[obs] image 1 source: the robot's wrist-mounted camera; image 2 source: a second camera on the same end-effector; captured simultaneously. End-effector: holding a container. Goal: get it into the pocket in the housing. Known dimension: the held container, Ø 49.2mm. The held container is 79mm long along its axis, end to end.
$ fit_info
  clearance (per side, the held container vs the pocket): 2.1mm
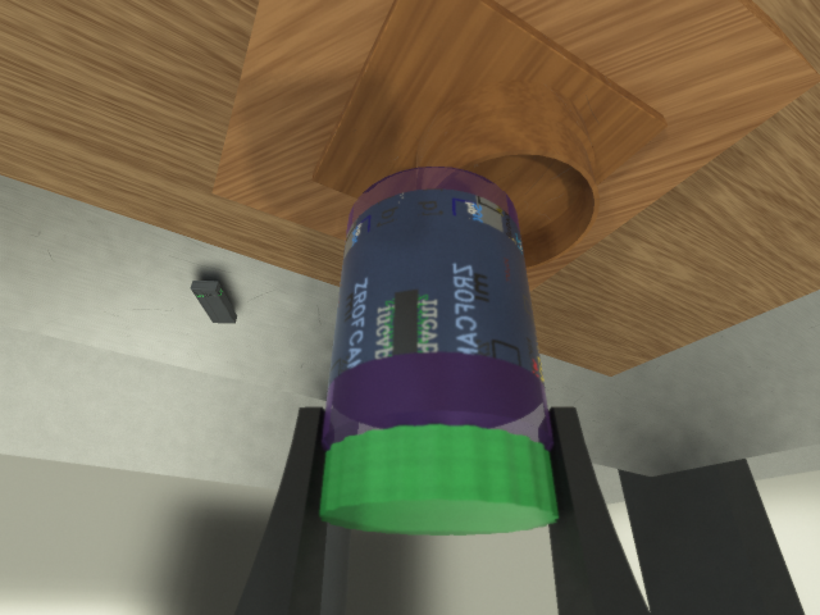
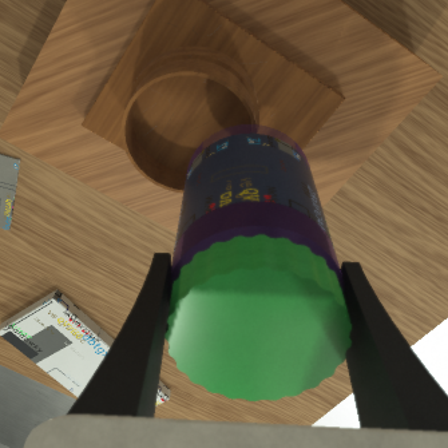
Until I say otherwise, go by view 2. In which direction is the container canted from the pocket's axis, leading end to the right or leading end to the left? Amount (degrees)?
0°
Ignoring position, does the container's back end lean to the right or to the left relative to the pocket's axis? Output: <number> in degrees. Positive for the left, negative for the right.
0
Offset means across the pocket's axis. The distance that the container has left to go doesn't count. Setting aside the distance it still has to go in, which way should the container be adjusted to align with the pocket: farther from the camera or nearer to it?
Nearer
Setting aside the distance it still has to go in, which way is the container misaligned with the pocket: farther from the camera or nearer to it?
Farther
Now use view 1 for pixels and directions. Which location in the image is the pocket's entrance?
[508, 221]
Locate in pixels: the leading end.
[432, 228]
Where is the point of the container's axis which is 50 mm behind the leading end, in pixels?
[435, 388]
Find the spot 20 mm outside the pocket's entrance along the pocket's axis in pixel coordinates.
[514, 270]
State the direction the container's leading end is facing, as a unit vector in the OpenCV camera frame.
[0.01, -0.84, 0.54]
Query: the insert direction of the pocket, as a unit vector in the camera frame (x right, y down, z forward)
[0.01, -0.84, 0.54]
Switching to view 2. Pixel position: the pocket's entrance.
[189, 136]
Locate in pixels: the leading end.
[248, 177]
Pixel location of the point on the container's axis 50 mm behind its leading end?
[253, 262]
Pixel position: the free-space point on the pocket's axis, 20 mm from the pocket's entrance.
[184, 159]
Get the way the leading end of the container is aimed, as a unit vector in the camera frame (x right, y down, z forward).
[0.02, -0.42, 0.91]
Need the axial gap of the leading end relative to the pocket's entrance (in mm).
13 mm
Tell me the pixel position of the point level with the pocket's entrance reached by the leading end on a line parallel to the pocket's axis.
[247, 162]
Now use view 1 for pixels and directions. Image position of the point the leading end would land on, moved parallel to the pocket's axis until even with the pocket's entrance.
[431, 198]
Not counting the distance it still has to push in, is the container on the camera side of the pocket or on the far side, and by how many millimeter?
On the camera side, 14 mm.
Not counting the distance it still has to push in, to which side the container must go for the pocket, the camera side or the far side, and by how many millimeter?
To the far side, 14 mm.
